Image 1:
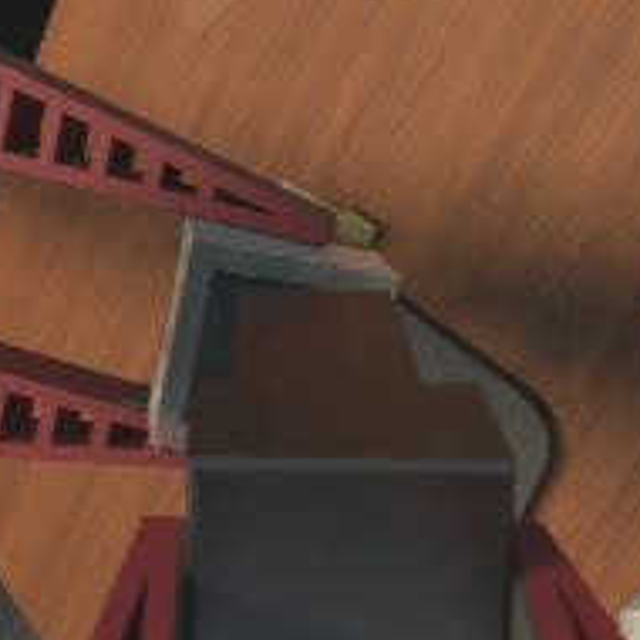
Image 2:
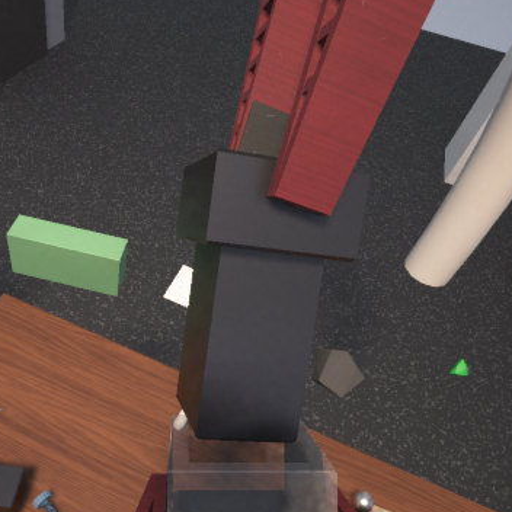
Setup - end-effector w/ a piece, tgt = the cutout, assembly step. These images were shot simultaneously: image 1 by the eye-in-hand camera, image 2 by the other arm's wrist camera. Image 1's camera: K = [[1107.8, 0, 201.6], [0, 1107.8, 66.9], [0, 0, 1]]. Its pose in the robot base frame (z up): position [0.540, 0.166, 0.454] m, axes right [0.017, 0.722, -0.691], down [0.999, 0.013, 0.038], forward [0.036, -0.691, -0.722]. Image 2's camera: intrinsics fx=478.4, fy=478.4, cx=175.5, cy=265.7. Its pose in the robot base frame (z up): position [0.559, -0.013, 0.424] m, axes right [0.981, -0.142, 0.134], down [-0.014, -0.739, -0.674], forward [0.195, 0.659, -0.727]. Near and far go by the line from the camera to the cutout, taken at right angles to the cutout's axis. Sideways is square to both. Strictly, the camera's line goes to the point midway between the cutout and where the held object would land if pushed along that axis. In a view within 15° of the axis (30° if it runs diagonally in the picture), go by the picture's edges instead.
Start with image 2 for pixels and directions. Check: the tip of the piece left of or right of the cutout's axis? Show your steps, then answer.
Leading end at (231, 421), cutout at (241, 438)
Gap along the axis ≈ 2.7 mm
Pushed straight in, it lands at (231, 430)
Its miss has a component of 10.8 px left
Scale that way ≈ 3.6 px/mm
Offset = 10.8 / 3.6 = 3.0 mm
Answer: Left
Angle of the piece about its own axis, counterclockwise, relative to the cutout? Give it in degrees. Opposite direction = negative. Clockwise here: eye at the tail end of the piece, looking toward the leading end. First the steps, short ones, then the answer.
Across its leading end, its midline runs from (188, 419) to (272, 423)
Matched to the cutout, that would run from (187, 415) to (274, 426)
So it's rolled about 12° counterclockwise
Answer: 12
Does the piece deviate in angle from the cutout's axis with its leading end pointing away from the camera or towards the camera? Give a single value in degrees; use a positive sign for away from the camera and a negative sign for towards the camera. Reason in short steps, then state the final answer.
If it were straight, the piece would be seen about 70° from end-on
It's seen about 68° from end-on
Its tail end leans 70 - 68 = 2° towards the camera, so its leading end points away from the camera
Answer: 2
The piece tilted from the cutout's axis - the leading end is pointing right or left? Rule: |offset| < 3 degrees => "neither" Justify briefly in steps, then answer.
Leading end at (231, 421)
50 mm back along its center line: (255, 247)
If it were straight, that would be at (230, 246)
The difference has a component of 25.5 px right
At about 3.61 px/mm, that's 25.5 / 3.61 = 7.1 mm
Its tail end leans asin(7.1 / 50) = 8° that way, so its leading end points left
Answer: Left
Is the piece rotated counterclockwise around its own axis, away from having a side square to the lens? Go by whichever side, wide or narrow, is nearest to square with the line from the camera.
Yes
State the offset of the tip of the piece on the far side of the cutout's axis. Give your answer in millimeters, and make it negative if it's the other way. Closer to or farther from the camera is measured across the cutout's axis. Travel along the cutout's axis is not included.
5.6
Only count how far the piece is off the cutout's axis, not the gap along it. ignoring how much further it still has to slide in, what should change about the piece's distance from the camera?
make it closer
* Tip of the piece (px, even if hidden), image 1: (311, 358)
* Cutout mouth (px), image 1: (275, 361)
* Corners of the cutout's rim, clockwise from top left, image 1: (214, 269), (368, 299), (336, 452), (182, 423)
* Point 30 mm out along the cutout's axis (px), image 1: (296, 418)
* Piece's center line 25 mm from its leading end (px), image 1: (320, 424)
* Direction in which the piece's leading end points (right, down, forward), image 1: [0.04, -0.16, 0.99]
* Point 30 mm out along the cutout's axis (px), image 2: (241, 329)
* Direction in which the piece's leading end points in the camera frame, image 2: [-0.13, 0.99, 0.08]
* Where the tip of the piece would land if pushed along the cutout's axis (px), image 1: (309, 354)
